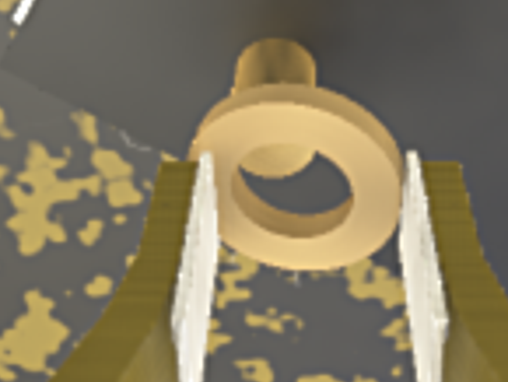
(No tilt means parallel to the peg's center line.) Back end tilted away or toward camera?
away
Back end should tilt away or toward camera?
toward
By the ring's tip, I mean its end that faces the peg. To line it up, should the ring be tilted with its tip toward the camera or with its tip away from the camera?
Tilt it 5° with its tip away from the camera.
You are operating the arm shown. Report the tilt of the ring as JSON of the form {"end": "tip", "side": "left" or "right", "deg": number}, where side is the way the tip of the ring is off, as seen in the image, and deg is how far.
{"end": "tip", "side": "right", "deg": 9}
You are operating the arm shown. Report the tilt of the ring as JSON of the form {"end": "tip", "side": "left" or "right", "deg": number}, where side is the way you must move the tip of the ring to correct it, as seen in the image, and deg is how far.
{"end": "tip", "side": "left", "deg": 9}
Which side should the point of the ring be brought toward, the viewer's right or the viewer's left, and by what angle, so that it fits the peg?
The viewer's left, 9°
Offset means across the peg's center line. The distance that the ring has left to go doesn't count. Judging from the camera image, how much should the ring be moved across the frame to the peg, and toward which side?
3.4 mm toward the left
